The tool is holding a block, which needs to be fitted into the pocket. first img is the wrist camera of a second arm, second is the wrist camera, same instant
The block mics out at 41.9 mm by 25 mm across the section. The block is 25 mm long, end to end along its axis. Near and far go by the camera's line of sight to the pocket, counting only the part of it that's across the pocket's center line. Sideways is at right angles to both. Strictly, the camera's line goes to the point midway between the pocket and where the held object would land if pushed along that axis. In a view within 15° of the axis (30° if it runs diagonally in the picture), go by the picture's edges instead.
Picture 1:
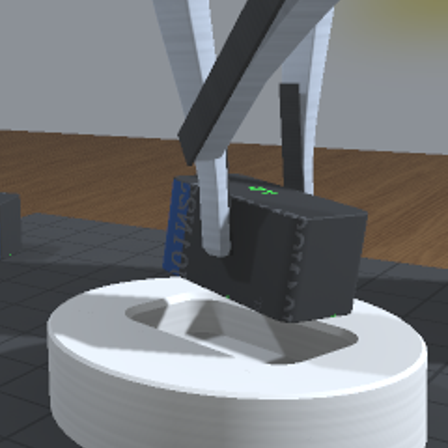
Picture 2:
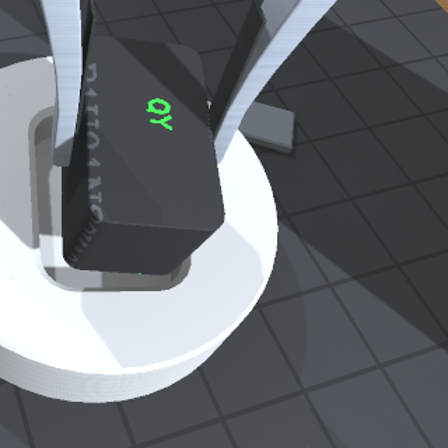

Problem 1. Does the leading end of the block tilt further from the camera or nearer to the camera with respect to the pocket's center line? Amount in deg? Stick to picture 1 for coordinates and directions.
Further, 1 degree
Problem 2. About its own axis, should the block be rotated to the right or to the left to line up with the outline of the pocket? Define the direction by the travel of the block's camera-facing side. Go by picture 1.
Right
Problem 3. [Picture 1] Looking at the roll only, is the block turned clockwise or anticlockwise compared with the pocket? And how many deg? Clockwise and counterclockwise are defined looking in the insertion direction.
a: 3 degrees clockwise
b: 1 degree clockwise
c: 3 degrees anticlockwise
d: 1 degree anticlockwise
a
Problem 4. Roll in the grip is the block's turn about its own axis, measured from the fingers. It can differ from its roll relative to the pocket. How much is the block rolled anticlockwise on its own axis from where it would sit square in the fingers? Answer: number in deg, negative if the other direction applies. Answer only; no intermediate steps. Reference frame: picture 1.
-3
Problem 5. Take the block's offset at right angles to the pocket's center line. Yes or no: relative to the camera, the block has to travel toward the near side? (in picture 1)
No
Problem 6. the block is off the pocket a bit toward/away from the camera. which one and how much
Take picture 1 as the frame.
toward, 3 mm
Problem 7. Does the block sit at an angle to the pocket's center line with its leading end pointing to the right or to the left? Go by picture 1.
Left
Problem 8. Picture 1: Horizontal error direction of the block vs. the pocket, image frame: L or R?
R
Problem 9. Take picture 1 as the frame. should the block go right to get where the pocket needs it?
no
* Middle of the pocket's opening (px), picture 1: [234, 323]
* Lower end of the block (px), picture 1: [251, 289]
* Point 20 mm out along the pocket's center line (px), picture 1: [233, 249]
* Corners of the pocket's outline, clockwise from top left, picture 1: [119, 312], [203, 290], [364, 337], [273, 366]
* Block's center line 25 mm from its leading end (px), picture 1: [265, 194]
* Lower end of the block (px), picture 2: [115, 183]
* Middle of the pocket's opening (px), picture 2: [104, 188]
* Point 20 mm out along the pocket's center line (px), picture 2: [119, 139]
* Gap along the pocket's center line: 1.1 cm
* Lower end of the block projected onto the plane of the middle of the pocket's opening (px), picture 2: [107, 207]
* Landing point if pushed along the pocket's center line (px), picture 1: [252, 329]
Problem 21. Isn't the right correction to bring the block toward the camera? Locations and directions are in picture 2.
No
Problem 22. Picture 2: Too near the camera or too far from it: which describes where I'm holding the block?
Too near the camera.
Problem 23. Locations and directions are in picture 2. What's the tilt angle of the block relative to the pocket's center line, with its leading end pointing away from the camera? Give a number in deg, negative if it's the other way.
4
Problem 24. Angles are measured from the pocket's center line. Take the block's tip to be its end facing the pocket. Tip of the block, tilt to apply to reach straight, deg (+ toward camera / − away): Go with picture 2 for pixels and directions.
4°
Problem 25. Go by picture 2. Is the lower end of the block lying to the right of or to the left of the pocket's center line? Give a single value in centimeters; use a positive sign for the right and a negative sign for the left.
0.2
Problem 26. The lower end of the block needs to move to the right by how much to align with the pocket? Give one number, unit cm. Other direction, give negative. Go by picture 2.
-0.2
